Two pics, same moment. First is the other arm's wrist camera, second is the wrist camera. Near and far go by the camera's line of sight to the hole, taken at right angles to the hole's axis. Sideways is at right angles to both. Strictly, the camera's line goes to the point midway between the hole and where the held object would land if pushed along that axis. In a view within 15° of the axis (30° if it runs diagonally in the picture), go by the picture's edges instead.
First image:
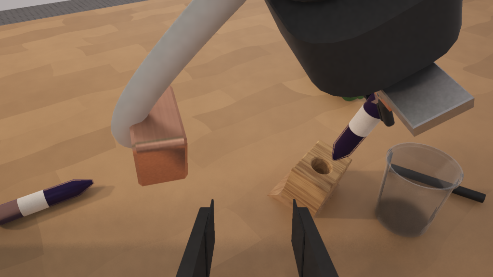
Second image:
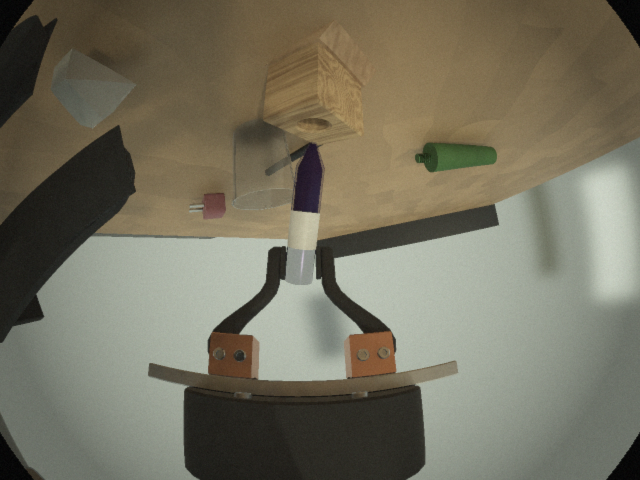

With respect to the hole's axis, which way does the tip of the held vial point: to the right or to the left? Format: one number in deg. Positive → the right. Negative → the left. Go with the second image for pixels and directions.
6.1

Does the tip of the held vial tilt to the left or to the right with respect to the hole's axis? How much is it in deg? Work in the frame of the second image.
Right, 6.1 degrees

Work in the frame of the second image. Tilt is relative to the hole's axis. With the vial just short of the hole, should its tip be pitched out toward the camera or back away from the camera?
Back away from the camera

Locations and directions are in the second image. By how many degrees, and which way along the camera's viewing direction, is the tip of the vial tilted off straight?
4.5° toward the camera

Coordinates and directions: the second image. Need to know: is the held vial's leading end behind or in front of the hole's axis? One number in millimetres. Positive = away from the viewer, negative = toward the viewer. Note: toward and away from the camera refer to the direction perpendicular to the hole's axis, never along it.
7.6
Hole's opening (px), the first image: [321, 165]
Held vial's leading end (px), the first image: [333, 159]
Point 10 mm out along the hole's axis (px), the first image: [326, 155]
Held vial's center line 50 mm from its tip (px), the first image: [374, 109]
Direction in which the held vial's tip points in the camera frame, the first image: [-0.28, 0.62, 0.73]
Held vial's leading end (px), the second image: [313, 142]
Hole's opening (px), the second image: [313, 126]
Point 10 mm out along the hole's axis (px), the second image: [313, 146]
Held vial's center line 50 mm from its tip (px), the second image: [301, 248]
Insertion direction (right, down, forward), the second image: [0.00, -1.00, -0.05]
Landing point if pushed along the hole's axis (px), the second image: [313, 132]
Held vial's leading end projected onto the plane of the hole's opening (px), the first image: [331, 164]

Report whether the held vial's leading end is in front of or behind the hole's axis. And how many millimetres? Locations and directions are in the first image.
Behind, 5.6 mm

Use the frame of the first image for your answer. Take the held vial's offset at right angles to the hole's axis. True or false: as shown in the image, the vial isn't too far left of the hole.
True

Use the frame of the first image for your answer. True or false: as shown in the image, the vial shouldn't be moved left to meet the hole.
False
